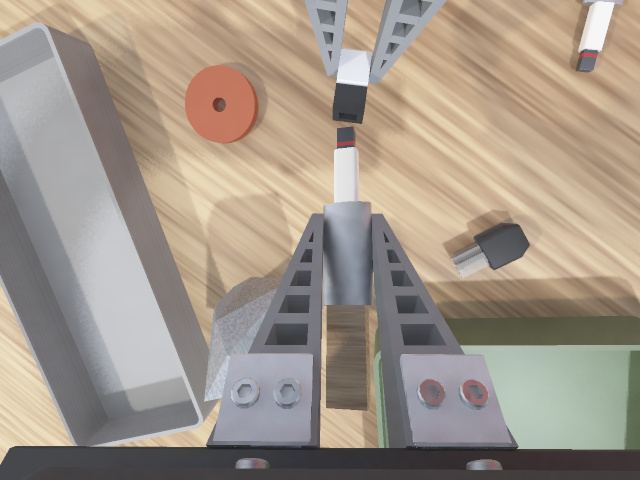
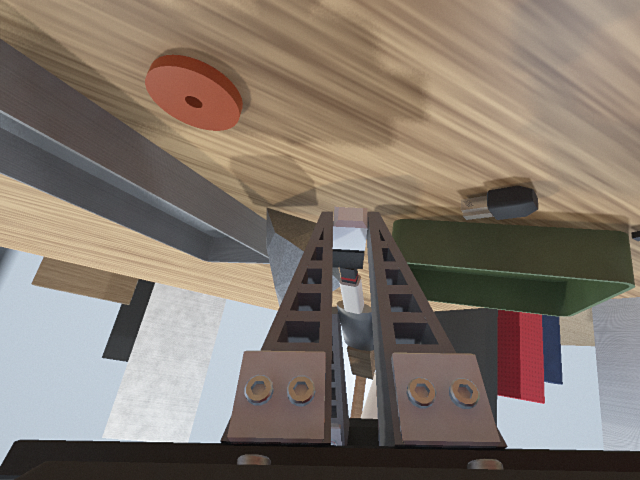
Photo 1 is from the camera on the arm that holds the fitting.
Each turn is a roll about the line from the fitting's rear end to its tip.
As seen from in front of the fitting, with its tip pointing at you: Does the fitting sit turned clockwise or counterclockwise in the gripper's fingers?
clockwise
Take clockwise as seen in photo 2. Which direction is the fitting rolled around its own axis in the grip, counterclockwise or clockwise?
clockwise
